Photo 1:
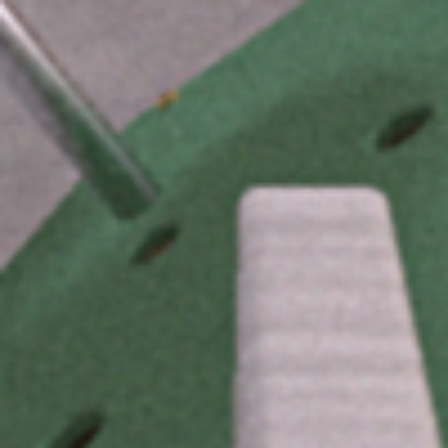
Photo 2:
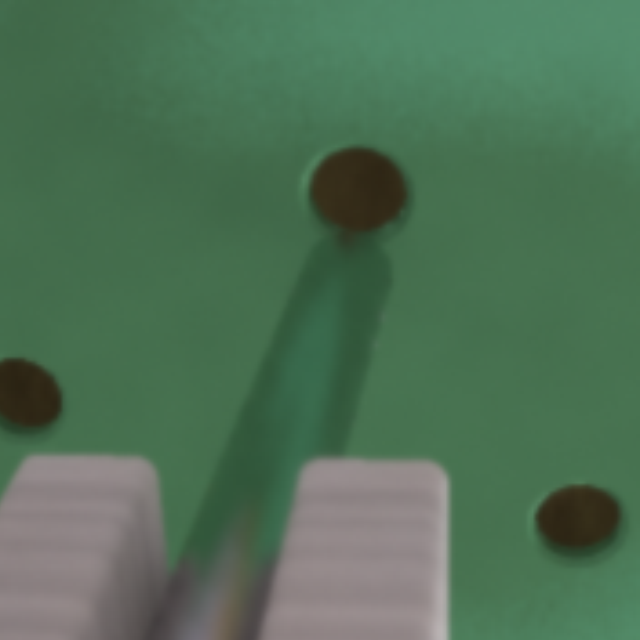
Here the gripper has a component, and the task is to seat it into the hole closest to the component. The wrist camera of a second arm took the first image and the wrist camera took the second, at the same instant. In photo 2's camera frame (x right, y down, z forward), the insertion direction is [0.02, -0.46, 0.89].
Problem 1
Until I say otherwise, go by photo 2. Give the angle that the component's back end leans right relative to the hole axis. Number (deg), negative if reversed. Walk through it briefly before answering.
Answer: Tip at [349, 272]
50 mm back along its center line: [255, 540]
If it were straight, that would be at [283, 541]
The difference has a component of 26.6 px left
At about 14.31 px/mm, that's 26.6 / 14.31 = 1.9 mm
Its back end leans asin(1.9 / 50) = 2° that way, so its tip points right
Final answer: -2
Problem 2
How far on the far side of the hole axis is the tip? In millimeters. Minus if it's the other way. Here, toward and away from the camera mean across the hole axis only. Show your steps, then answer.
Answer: Photo 2: tip at [349, 272], hole at [356, 195]
Photo 1: tip at [140, 204], hole at [152, 243]
Let g be the gap along the axis, d the offset away from photo 2's camera, and s the offset to the right in photo 2
s ≈ 1.2 mm
In photo 2 it looks 7.6 mm out along the axis: 0.34 g + 0.94 d - 0.01 s = 7.6
In photo 1 it looks 6.1 mm out along the axis: 0.94 g - 0.34 d + 0.07 s = 6.1
Solving: g = 8.2 mm, d = 5.1 mm
Final answer: 5.1
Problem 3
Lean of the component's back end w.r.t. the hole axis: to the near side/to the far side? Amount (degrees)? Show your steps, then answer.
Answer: If it were straight, the component would be seen about 23° from end-on
It's seen about 23° from end-on
Its back end leans 23 - 23 = 0°
Final answer: 0°
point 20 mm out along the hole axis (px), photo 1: [81, 150]
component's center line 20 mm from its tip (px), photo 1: [64, 111]
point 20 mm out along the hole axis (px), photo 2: [337, 266]
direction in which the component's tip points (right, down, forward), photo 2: [0.06, -0.46, 0.89]
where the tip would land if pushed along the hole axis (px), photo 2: [356, 242]
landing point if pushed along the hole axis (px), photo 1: [169, 243]
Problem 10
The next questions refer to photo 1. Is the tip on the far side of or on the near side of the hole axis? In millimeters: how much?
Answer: 4.8 mm to the near side
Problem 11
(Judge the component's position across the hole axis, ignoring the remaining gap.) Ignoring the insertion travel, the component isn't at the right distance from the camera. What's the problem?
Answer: It's too close to the camera.
